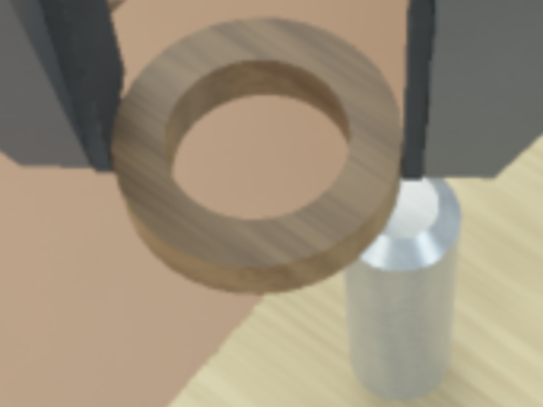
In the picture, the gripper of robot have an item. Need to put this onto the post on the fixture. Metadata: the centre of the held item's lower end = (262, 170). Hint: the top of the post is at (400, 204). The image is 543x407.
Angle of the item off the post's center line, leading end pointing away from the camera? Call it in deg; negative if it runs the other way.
-1
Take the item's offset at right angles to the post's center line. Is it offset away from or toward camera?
Toward
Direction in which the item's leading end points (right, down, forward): [0.02, 0.41, 0.91]
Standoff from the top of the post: 11.5 mm
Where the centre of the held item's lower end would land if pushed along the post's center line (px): (273, 239)
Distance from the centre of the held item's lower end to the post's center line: 11.3 mm
